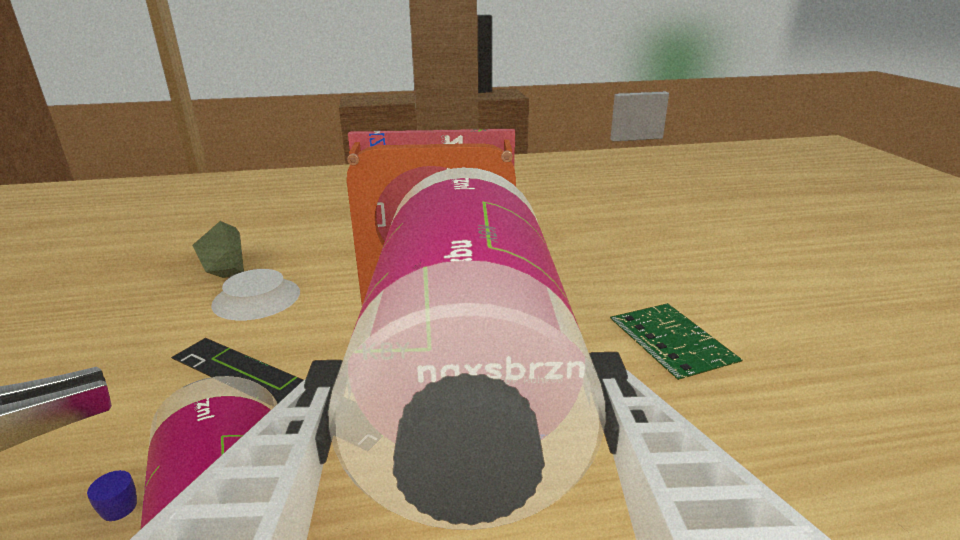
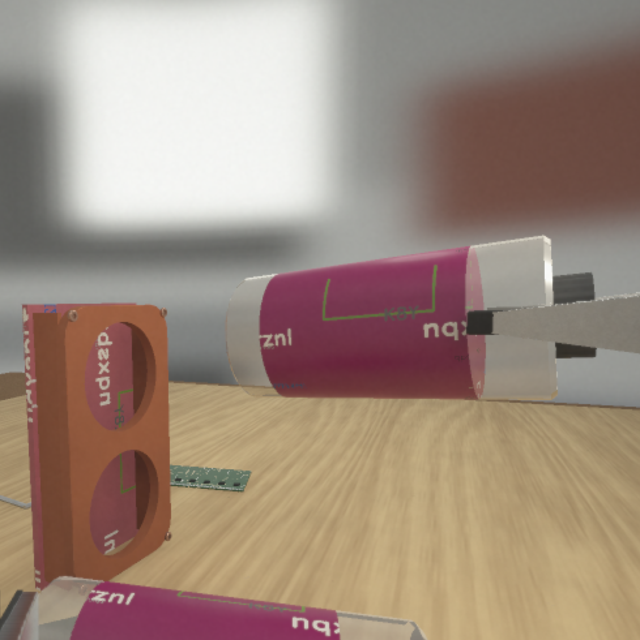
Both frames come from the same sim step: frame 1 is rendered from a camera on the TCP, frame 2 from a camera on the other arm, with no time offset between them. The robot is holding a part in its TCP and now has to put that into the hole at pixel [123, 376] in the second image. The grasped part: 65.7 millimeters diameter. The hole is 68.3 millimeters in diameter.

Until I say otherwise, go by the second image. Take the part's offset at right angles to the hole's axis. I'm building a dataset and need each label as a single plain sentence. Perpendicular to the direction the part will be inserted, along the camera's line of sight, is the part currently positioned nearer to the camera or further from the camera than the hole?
It is positioned further from the camera.

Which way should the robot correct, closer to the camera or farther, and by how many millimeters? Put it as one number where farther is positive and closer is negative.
-15 mm

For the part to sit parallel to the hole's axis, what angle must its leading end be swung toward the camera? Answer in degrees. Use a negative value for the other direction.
0.8

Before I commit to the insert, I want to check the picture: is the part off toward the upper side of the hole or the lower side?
It's off toward the upper side in the picture.

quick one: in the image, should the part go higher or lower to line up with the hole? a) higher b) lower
b

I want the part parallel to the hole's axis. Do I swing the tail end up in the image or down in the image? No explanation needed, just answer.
Down
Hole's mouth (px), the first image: (433, 222)
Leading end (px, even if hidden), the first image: (465, 239)
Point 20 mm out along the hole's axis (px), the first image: (431, 236)
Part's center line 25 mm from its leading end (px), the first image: (465, 260)
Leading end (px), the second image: (253, 337)
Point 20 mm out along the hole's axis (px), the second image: (148, 378)
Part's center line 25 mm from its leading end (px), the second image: (296, 334)
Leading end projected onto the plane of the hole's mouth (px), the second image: (140, 335)
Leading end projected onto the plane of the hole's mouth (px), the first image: (463, 181)

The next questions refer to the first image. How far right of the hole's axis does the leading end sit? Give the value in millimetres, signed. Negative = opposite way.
16

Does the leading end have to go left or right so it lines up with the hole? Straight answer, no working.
Left

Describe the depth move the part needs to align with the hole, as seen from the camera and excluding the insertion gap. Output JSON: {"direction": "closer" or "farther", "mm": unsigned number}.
{"direction": "farther", "mm": 26}

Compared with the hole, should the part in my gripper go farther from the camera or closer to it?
It should go farther from the camera.
